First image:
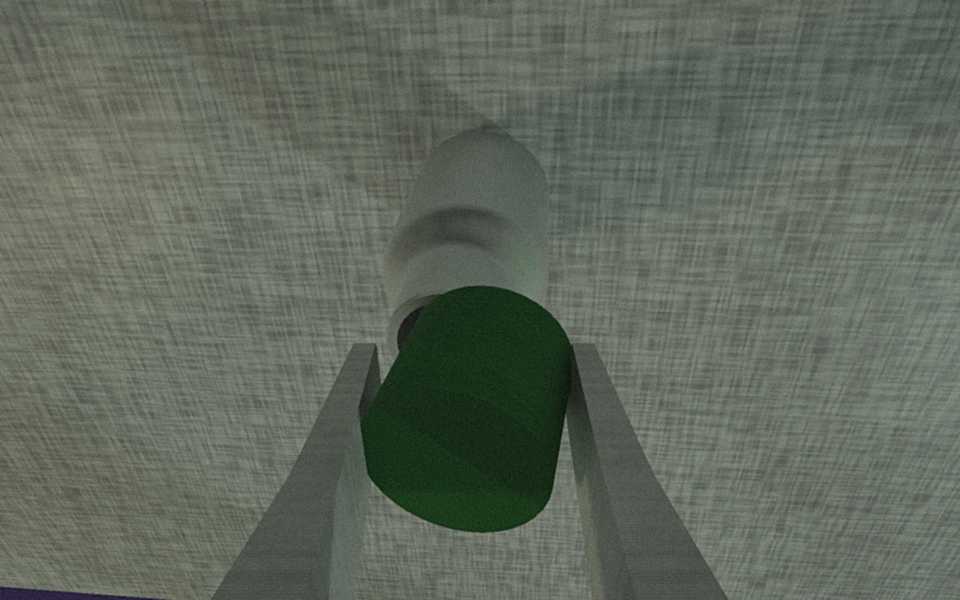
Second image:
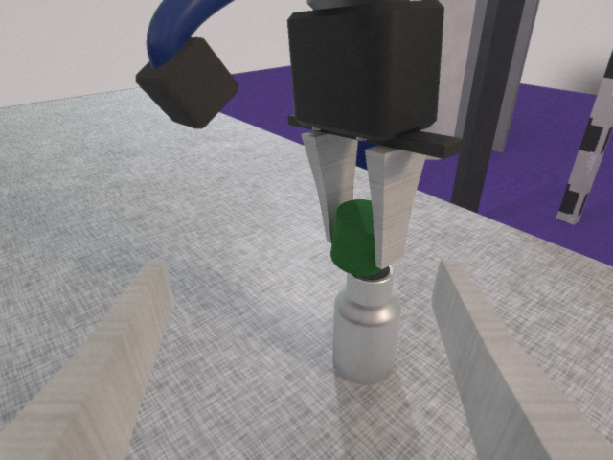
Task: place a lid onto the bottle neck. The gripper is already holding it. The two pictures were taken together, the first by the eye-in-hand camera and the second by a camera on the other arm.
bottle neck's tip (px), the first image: x=449, y=346
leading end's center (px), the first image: x=491, y=354
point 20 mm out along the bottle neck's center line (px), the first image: x=435, y=410
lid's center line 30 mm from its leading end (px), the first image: x=453, y=462
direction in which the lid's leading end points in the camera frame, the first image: [0.23, -0.55, 0.81]
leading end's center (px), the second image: x=358, y=257
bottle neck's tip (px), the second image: x=370, y=268
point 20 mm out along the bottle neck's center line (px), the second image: x=373, y=240
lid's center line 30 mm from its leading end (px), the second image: x=365, y=217
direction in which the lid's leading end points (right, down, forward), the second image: [-0.08, 0.80, 0.59]
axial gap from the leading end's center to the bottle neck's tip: 4.0 mm
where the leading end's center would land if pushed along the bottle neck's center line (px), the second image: x=357, y=262
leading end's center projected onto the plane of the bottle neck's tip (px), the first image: x=493, y=342
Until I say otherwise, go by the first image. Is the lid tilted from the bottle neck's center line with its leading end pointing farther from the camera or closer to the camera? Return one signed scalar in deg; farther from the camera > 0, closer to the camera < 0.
-1
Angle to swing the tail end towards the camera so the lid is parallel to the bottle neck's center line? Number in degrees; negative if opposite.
+1
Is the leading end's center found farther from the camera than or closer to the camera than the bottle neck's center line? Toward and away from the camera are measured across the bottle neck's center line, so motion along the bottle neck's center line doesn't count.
closer
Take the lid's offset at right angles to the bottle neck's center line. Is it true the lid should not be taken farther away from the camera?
No
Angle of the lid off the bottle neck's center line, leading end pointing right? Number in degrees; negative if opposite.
+8
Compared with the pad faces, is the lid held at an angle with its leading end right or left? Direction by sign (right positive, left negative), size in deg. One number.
+13
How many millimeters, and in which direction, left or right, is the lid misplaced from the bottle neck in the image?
9.2 mm, right
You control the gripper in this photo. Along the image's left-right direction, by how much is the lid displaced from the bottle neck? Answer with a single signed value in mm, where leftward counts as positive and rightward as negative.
-9.2 mm
